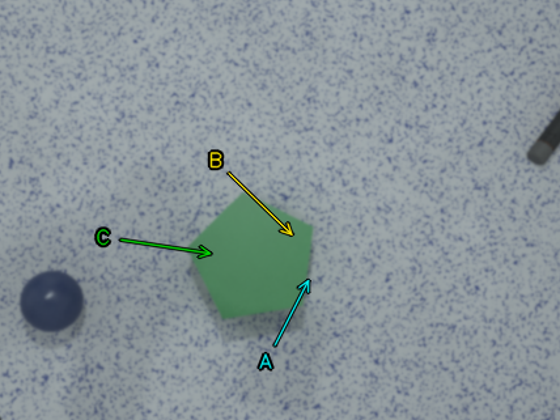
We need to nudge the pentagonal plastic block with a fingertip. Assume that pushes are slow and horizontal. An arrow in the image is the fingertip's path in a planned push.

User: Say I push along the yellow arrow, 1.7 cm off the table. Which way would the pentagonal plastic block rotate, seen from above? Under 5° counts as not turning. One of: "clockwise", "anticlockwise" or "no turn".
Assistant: clockwise
